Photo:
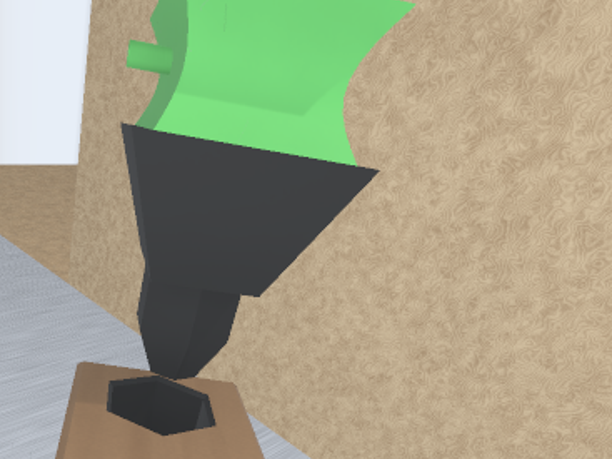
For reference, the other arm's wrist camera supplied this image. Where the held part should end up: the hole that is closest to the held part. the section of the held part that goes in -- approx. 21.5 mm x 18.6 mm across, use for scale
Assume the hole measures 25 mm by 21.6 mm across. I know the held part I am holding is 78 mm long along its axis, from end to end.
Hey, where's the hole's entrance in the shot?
[160, 402]
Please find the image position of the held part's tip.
[171, 368]
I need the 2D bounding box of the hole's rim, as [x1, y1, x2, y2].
[111, 377, 210, 431]
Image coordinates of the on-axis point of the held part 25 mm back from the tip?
[196, 256]
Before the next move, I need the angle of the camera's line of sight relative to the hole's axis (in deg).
61
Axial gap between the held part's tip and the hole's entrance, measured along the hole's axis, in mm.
5.6 mm
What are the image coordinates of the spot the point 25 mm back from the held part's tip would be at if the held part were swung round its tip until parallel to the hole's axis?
[196, 256]
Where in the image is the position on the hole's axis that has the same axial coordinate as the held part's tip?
[165, 379]
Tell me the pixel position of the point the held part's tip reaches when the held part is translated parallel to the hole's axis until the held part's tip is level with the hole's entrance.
[166, 390]
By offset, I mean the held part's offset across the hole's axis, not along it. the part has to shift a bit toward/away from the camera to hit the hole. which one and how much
toward, 6.3 mm
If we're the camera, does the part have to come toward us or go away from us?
toward us
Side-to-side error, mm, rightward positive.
0.8 mm
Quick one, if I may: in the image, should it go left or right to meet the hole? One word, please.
left
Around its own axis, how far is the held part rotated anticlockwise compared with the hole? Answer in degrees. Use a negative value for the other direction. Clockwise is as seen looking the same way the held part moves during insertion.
+3
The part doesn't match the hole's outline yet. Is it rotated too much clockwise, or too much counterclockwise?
It's rotated too much counterclockwise.
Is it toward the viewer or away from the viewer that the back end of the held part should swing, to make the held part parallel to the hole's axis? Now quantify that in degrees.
0°
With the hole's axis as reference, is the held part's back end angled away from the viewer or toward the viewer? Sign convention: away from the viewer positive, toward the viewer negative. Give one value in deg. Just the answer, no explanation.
0
